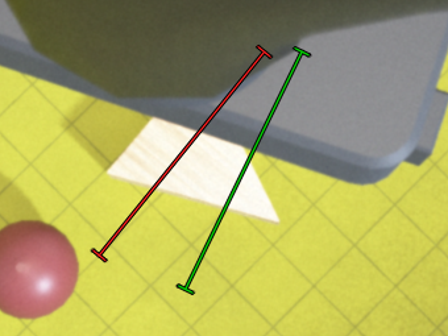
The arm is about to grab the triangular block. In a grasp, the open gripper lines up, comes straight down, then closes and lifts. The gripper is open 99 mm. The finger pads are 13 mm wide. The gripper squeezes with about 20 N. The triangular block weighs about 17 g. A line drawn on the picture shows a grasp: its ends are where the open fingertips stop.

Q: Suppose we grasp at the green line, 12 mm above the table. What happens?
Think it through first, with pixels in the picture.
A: Open fingertips: [185, 289] and [301, 51]
Way in: clear.
The fingers overlap it by 5 mm from their tips.
Width at the pads: 23 mm
Once gripped, the pads press on it about 25° from head-on.
Weight: about 17 g
Center of mass: [196, 155], 18 mm horizontally from the middle of where it's gripped
The pads can hold that.
Answer: It's held firmly, and lifts cleanly.
